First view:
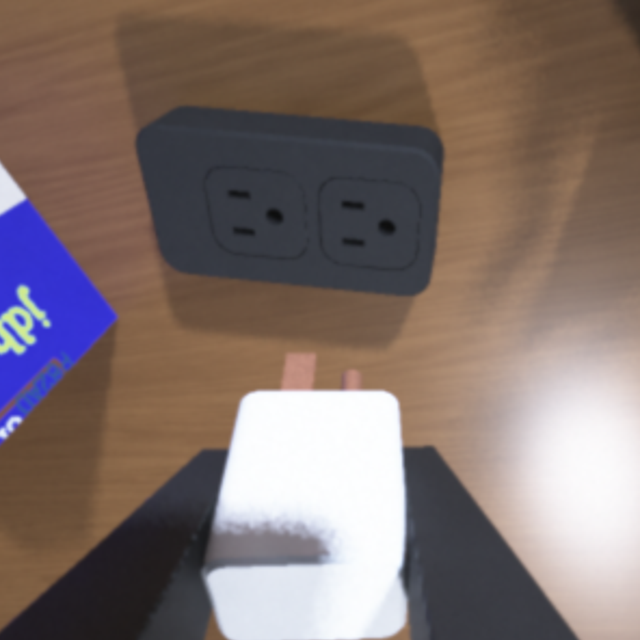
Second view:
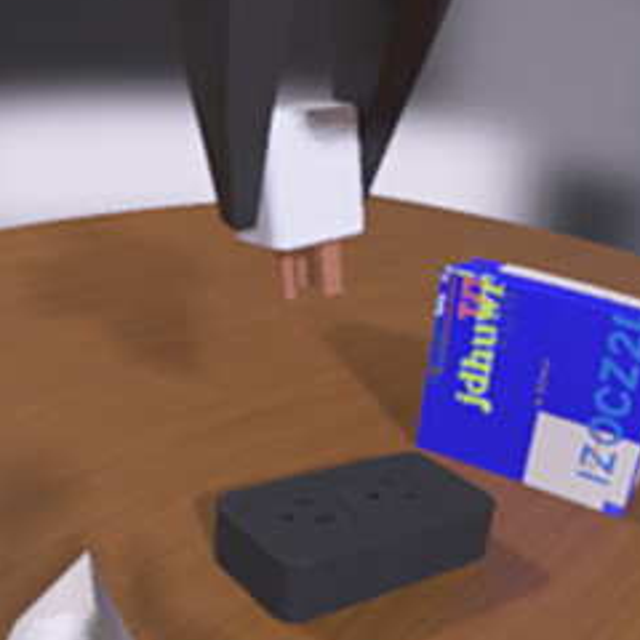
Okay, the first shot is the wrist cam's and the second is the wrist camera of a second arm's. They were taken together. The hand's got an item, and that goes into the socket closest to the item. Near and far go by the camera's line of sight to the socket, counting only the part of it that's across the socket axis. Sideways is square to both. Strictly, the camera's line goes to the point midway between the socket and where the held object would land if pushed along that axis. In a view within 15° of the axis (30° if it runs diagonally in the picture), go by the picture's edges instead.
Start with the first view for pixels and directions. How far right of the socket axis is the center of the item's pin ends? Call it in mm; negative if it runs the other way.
3.7
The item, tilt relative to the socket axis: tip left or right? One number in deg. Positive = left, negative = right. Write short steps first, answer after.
Tip at (326,376)
50 mm back along its center line: (312,572)
If it were straight, that would be at (257,566)
The difference has a component of 53.6 px right
At about 6.13 px/mm, that's 53.6 / 6.13 = 8.7 mm
Its back end leans asin(8.7 / 50) = 10° that way, so its tip points left
Final answer: 10
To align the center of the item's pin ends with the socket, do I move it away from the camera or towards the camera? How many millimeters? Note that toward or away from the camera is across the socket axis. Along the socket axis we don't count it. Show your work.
The first view: tip at (326,376), socket at (368,226)
The second view: tip at (305,294), socket at (300,513)
Let g be the gap along the axis, d the offset away from the first view's camera, and s the offset to the right in the first view
s ≈ 3.7 mm
In the first view it looks 34.8 mm out along the axis: 0.44 g + 0.9 d - 0.02 s = 34.8
In the second view it looks 64.7 mm out along the axis: 0.88 g + 0.46 d - 0.15 s = 64.7
Solving: g = 72.4 mm, d = 3.4 mm
Final answer: 3.4 mm towards
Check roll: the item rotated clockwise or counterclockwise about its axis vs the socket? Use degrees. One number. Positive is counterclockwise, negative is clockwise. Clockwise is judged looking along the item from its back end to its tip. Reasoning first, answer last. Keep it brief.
Across its tip, its midline runs from (290,376) to (362,376)
Matched to the socket, that would run from (290,376) to (362,376)
So it's rolled about 0°
Final answer: 0
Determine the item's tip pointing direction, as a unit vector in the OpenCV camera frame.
[-0.07, -0.64, 0.76]
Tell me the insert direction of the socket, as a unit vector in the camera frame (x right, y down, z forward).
[0.11, -0.62, 0.78]
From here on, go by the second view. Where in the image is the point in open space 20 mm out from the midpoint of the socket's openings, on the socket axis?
(305,459)
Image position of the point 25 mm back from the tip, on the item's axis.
(298,213)
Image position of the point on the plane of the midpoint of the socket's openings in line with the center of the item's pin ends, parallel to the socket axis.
(287,510)
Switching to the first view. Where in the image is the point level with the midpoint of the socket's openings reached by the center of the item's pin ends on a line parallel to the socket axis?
(376,238)
